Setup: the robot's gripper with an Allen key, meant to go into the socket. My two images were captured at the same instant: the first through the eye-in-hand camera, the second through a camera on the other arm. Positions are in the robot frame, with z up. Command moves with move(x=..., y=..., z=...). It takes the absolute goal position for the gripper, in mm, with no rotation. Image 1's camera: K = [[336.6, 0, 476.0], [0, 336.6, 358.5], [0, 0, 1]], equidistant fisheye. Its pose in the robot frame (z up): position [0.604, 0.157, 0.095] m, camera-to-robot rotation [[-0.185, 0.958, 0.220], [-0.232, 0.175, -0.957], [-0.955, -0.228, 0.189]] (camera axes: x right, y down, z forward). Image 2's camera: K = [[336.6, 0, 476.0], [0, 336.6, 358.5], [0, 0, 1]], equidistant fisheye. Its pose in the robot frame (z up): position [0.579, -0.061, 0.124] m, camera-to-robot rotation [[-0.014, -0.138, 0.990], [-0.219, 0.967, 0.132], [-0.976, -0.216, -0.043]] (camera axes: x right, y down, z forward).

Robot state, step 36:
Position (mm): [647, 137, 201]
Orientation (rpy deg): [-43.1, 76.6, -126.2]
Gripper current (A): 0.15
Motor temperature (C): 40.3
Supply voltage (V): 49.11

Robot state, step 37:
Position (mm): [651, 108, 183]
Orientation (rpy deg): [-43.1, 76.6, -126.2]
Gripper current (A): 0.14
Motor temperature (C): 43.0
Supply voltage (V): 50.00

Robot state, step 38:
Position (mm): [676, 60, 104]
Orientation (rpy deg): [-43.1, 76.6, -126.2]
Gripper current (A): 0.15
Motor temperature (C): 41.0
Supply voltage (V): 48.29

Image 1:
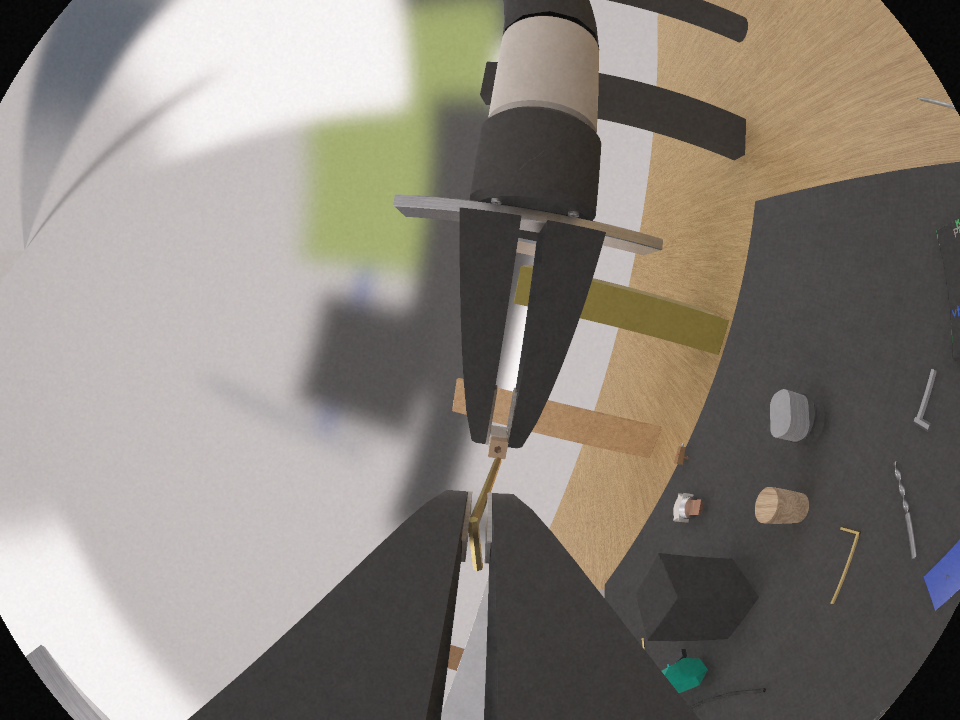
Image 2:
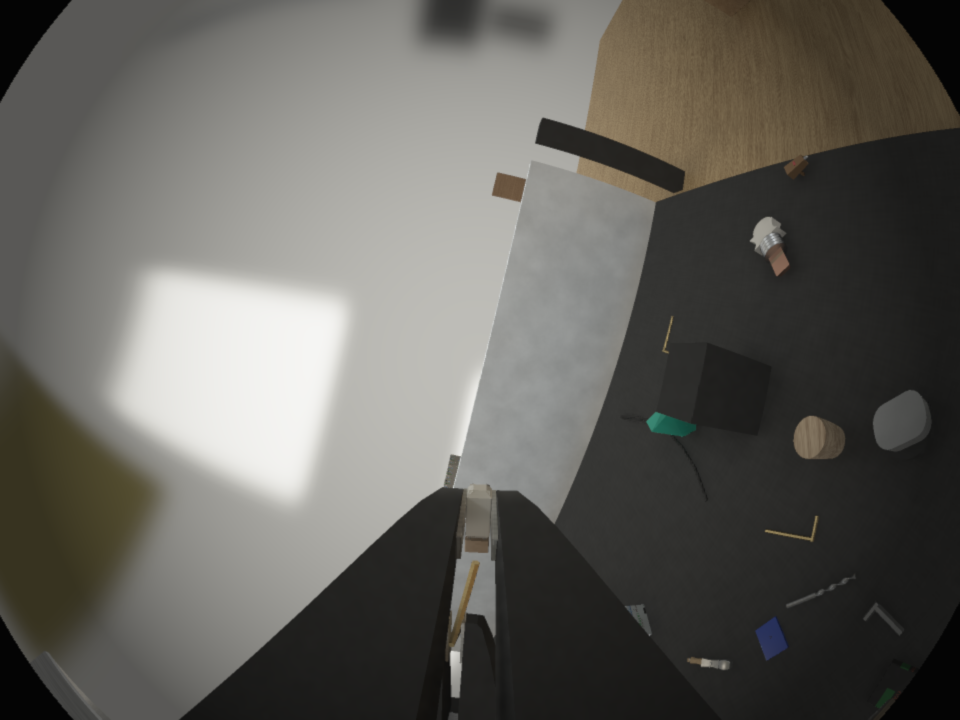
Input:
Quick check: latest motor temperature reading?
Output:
41.0 C
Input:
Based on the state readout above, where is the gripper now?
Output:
[676, 60, 104]
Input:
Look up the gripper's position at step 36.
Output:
[647, 137, 201]
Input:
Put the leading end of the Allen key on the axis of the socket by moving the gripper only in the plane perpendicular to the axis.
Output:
move(x=675, y=60, z=104)
